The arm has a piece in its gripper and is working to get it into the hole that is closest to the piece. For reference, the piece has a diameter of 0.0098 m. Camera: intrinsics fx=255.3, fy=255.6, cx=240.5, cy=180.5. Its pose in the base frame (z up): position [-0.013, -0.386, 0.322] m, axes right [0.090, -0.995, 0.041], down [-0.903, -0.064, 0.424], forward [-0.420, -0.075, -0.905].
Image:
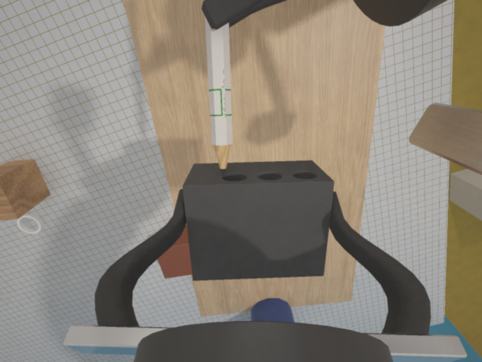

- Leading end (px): (223, 176)
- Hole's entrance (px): (234, 176)
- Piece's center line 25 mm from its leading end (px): (221, 123)
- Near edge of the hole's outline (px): (234, 180)
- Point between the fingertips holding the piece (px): (207, 21)
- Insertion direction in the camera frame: [0.02, 0.94, 0.35]
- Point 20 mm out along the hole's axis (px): (233, 135)
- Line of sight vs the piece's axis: 75°
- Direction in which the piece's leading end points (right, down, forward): [0.02, 0.96, 0.28]
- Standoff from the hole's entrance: 0.5 mm
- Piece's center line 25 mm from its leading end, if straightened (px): (220, 124)
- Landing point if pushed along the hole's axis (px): (223, 176)
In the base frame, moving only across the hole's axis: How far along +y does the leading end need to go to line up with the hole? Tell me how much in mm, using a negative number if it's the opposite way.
-5.4
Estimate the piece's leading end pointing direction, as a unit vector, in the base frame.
[-0.98, -0.10, 0.16]
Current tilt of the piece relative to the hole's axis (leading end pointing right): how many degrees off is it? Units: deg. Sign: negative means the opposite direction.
0
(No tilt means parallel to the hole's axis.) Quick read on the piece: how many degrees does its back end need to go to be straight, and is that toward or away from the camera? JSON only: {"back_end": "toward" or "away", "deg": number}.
{"back_end": "toward", "deg": 5}
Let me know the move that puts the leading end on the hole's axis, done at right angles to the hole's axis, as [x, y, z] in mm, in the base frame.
[0.6, -5.4, 0.1]
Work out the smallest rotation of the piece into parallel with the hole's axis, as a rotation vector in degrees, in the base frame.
[1, -4, 0]
